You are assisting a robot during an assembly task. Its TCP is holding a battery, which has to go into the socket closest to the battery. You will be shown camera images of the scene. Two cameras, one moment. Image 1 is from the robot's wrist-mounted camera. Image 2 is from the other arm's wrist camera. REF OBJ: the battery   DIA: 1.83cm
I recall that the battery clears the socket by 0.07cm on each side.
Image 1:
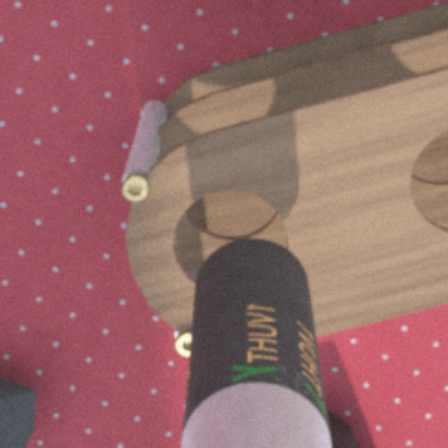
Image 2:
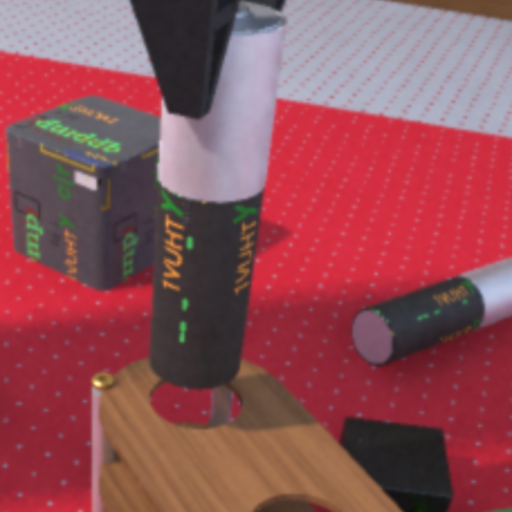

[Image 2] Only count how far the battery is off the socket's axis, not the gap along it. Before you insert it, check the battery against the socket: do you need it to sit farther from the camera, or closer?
Farther
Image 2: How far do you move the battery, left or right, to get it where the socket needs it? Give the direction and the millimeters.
1.0 mm right
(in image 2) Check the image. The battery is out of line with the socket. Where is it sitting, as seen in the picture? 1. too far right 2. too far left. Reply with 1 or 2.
2
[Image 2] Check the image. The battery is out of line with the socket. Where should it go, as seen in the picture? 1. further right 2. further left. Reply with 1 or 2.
1
